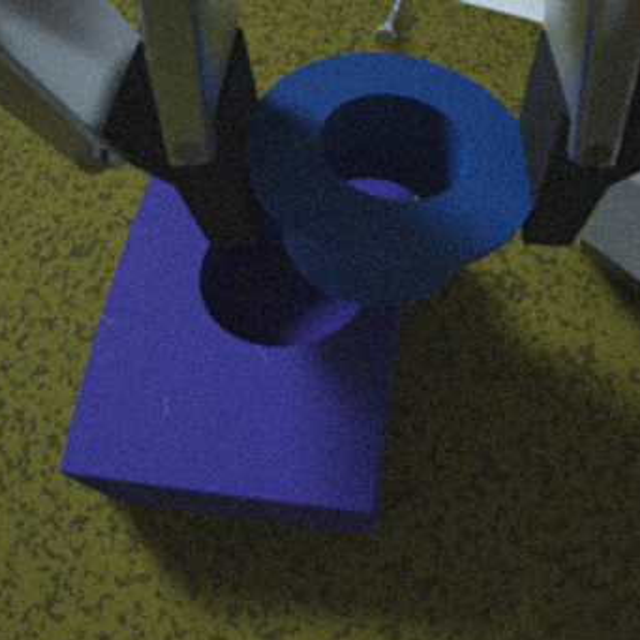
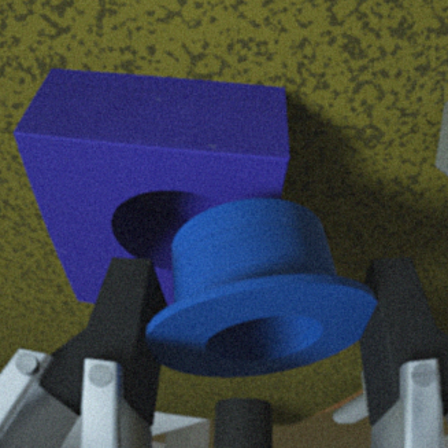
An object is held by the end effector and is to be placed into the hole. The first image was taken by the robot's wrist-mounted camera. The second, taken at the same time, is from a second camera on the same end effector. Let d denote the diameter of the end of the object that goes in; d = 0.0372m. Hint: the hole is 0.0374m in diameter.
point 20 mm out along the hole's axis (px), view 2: (171,303)
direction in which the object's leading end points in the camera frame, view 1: [-0.16, 0.26, 0.95]
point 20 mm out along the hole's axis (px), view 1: (271,207)
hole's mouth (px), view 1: (286,266)
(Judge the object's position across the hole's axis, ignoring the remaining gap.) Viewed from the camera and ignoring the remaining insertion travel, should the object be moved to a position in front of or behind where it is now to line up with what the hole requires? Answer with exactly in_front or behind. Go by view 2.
behind
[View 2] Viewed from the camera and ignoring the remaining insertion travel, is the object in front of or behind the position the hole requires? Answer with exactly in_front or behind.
in_front
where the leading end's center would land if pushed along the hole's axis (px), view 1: (374,244)
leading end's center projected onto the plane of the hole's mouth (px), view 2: (248,226)
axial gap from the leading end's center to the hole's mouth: 6.5 mm
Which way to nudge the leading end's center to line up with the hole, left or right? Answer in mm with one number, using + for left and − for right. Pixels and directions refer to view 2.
17.5
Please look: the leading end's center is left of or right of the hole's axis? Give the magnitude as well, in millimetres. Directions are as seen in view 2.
right, 17.5 mm
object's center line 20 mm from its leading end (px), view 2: (261,321)
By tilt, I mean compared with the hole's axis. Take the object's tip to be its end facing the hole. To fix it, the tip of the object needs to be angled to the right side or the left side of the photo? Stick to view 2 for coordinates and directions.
It needs to be angled to the right side.
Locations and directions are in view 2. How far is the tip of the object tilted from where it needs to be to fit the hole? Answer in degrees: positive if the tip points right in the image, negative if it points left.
-9°
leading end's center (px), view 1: (374,226)
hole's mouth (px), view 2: (180,236)
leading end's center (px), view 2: (248,247)
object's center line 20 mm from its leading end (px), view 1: (390,161)
